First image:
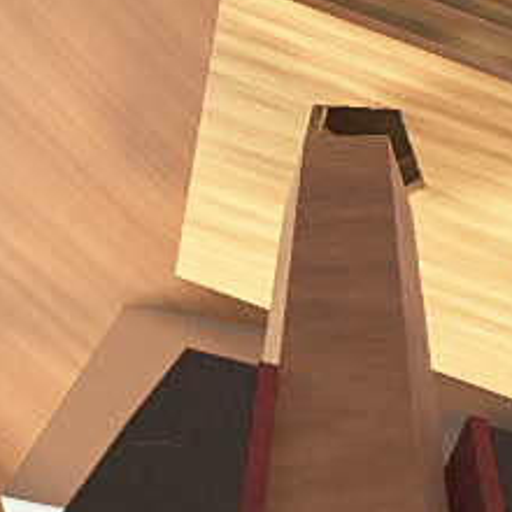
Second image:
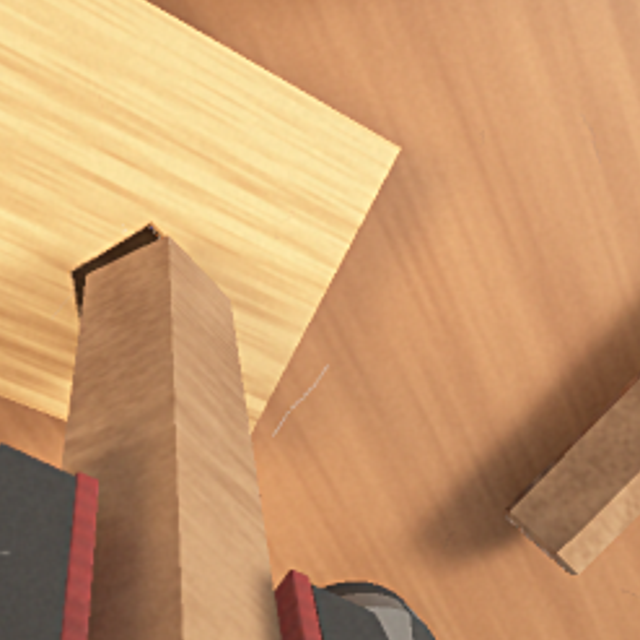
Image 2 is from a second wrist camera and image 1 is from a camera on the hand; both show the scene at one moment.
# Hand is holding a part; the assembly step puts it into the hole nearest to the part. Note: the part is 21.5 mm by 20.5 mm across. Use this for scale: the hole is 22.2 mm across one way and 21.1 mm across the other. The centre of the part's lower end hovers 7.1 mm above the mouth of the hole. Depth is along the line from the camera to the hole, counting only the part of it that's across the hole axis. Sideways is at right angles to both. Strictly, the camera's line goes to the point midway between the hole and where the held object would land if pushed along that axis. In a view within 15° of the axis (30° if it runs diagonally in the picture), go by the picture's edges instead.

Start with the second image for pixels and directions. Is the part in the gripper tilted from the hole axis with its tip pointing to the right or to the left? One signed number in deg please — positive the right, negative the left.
14
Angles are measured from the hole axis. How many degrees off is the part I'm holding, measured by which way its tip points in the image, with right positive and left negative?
14°
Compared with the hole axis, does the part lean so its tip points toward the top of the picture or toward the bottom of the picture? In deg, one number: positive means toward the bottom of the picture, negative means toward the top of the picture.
-6
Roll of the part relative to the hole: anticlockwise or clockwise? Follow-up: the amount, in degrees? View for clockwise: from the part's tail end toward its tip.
1 deg clockwise
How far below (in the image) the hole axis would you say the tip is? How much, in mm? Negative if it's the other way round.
-1.1
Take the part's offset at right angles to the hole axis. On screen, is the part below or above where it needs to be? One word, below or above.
above
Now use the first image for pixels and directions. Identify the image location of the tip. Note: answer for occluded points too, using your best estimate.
(347, 189)
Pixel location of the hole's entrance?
(358, 161)
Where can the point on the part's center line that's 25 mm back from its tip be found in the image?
(346, 253)
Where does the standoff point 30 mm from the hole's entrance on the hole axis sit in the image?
(314, 259)
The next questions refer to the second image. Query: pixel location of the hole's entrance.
(139, 302)
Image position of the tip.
(154, 307)
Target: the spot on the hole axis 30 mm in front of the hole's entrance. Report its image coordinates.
(193, 362)
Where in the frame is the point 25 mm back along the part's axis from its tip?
(155, 380)
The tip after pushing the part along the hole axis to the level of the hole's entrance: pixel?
(143, 294)
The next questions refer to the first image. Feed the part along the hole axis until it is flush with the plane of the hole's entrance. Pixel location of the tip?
(356, 168)
